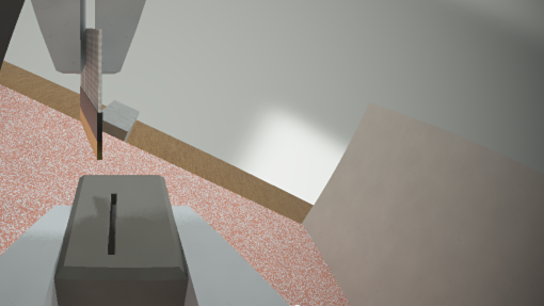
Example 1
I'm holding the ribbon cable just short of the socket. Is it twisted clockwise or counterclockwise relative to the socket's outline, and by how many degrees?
Counterclockwise, 13 degrees.
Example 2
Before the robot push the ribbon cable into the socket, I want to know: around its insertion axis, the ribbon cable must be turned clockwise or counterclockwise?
Clockwise
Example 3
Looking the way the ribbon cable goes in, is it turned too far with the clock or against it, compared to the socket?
Against it
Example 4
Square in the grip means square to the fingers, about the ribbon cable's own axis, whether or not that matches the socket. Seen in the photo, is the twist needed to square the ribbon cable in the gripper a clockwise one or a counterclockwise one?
It's a clockwise twist.
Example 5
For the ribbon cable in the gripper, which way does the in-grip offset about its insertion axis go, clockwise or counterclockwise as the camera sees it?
counterclockwise
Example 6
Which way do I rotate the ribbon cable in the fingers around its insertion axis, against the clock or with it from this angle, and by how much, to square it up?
With the clock, 13°
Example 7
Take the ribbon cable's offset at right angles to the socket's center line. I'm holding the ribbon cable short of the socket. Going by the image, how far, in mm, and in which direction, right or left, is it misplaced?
5.4 mm, left
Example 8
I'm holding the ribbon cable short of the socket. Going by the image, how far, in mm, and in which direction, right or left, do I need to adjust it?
5.4 mm, right
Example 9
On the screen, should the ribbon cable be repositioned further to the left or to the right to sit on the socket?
It should be repositioned further to the right.
